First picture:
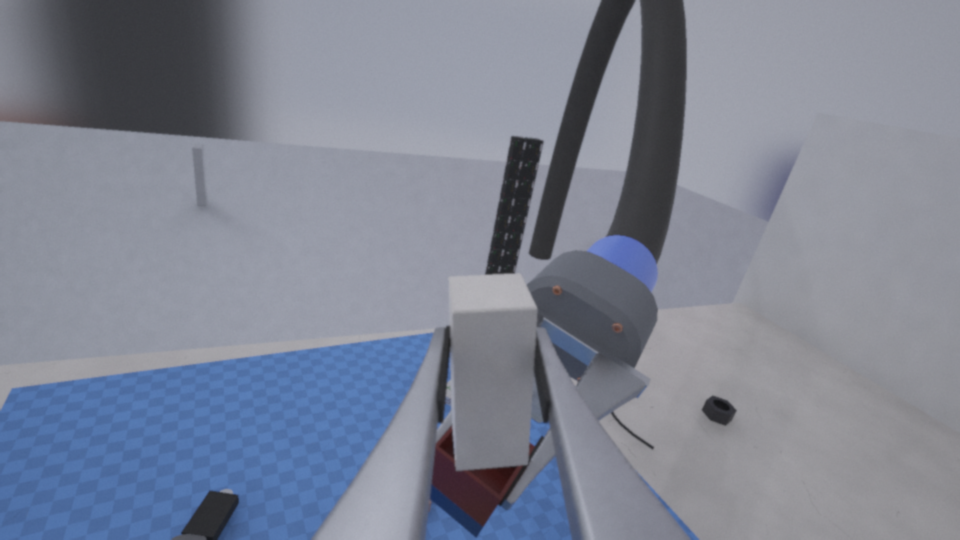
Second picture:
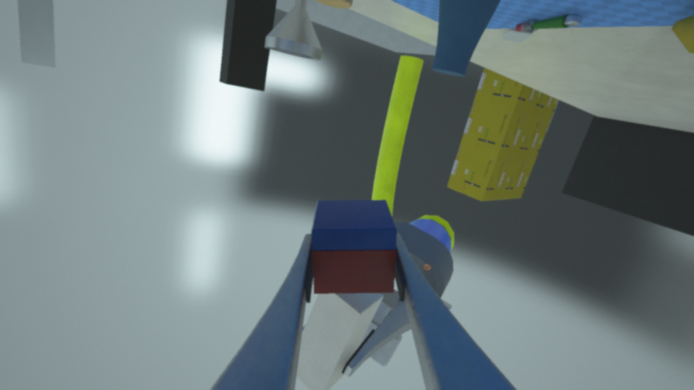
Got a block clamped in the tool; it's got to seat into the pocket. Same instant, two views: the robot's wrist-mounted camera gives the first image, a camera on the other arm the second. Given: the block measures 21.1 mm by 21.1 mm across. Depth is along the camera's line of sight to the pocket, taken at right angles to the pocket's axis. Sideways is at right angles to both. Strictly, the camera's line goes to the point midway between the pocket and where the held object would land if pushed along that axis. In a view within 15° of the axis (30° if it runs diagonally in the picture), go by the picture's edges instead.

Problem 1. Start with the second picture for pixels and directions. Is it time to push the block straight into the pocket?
No. Tilt the block's rear end 21° to the right, pivoting on its tip. Roll it 36° clockwise, as seen from its rear end. Shift the block 13.8 mm nearer to the camera. Then guide it straight in.
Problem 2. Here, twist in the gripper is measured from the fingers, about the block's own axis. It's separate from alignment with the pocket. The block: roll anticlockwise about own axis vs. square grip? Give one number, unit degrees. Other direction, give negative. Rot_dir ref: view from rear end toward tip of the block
6
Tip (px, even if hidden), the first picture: (487, 442)
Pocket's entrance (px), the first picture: (486, 446)
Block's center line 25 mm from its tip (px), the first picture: (488, 376)
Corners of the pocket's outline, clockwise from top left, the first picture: (475, 405), (530, 446), (499, 494), (438, 446)
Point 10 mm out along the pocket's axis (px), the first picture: (496, 428)
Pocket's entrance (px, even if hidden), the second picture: (352, 271)
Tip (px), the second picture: (354, 289)
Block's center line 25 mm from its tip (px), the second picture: (335, 330)
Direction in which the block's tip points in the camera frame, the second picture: [0.35, -0.87, -0.33]
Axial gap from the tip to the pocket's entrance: 17.8 mm
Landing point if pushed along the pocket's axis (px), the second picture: (354, 254)
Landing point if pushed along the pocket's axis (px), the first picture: (469, 474)
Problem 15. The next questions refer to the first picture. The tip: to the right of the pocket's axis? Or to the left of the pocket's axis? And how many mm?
Left, 0.2 mm
